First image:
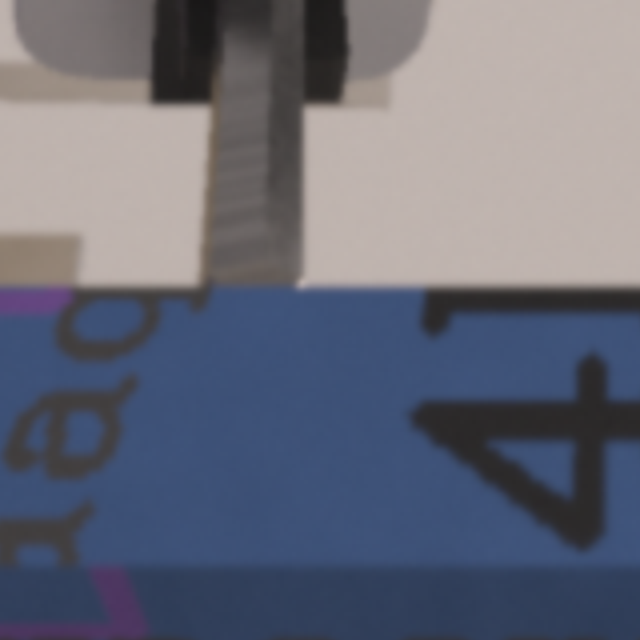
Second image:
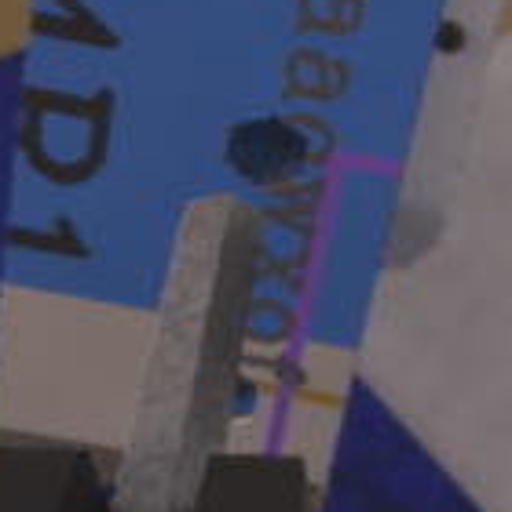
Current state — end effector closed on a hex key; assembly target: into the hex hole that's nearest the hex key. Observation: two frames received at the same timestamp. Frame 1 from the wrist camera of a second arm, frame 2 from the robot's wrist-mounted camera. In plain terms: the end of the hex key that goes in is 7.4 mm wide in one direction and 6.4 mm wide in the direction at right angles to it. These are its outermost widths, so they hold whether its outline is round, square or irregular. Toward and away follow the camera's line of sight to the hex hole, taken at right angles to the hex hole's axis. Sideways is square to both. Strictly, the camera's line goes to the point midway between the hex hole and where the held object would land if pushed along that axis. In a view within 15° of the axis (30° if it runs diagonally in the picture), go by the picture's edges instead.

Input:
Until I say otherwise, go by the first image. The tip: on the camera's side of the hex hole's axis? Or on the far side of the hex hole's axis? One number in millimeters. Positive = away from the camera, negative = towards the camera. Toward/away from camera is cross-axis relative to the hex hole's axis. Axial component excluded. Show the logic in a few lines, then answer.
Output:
The first image: tip at [250, 296], hex hole at [213, 414]
The second image: tip at [223, 219], hex hole at [267, 153]
Let g be the gap along the axis, d the offset away from the first image's camera, and s the offset to the right in the first image
s ≈ 0.2 mm
In the first image it looks 7.7 mm out along the axis: 0.85 g - 0.53 d = 7.7
In the second image it looks -1.5 mm across the axis (right is positive): -0.89 d - 0.46 s = -1.5
Solving: g = 10.0 mm, d = 1.6 mm
Answer: 1.6
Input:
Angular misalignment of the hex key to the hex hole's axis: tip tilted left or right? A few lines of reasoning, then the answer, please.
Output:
Tip at [250, 296]
20 mm back along its center line: [258, 74]
If it were straight, that would be at [307, 91]
The difference has a component of 51.6 px left
At about 12.71 px/mm, that's 51.6 / 12.71 = 4.1 mm
Its tail end leans asin(4.1 / 20) = 12° that way, so its tip points right
Answer: Right
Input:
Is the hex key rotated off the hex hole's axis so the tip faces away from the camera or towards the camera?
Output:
Away
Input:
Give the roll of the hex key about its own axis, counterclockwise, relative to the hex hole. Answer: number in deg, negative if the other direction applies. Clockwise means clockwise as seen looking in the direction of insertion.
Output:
-6
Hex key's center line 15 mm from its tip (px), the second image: [190, 372]
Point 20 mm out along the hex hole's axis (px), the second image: [211, 299]
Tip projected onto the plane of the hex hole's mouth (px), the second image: [250, 153]
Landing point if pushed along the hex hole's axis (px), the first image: [213, 428]
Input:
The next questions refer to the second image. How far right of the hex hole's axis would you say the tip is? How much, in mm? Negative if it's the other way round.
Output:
-1.5
